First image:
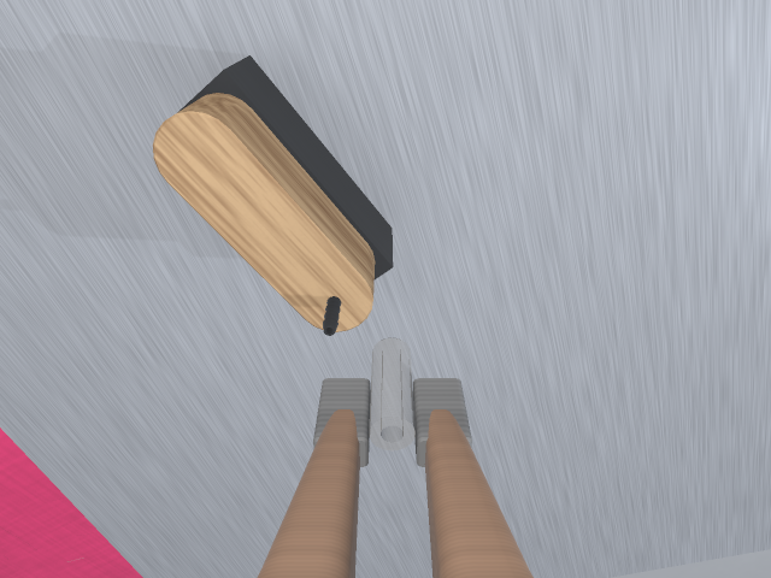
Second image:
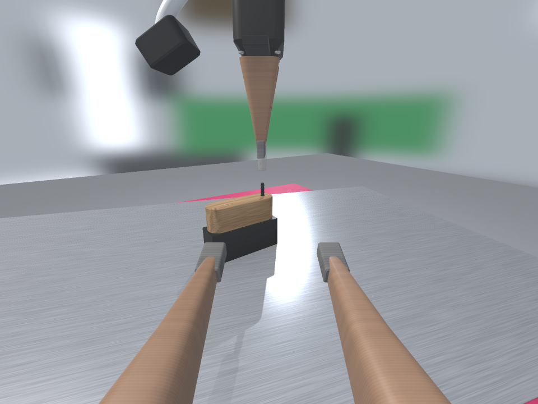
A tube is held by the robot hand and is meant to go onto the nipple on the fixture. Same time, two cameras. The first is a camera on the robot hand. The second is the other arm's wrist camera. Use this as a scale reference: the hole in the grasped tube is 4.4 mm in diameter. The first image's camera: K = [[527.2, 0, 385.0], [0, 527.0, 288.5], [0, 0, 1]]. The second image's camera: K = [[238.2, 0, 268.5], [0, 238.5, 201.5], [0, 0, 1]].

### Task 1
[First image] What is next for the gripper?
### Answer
Move the tube 16 mm left and 2 mm away from the camera. Then push it straight on.

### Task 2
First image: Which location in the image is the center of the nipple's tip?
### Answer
x=329, y=330

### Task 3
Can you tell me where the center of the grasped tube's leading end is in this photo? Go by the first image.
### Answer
x=391, y=352

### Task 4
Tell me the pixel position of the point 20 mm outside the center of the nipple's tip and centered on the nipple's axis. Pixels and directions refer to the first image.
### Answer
x=321, y=382

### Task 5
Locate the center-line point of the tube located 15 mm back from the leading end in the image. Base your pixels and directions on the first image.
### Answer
x=391, y=395

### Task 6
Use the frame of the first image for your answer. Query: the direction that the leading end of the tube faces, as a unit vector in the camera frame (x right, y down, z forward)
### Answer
[0.00, -0.50, 0.87]

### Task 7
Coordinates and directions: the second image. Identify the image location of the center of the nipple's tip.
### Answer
x=262, y=183

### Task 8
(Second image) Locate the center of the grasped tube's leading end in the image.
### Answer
x=262, y=169

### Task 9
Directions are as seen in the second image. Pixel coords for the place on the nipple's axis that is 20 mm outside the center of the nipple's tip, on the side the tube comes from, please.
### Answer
x=262, y=163

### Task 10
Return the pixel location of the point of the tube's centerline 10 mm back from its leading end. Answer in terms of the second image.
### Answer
x=262, y=160

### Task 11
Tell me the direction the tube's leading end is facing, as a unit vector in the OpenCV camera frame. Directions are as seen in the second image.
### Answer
[0.01, 0.94, 0.33]

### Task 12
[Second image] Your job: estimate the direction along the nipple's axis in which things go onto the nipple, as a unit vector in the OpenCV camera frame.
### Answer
[0.00, 0.94, 0.33]

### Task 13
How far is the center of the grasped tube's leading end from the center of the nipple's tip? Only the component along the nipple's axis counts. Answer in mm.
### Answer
10 mm

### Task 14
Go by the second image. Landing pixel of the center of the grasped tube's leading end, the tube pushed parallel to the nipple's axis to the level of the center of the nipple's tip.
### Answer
x=262, y=179

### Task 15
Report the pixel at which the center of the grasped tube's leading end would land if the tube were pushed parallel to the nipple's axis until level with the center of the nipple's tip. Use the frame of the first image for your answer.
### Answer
x=391, y=327
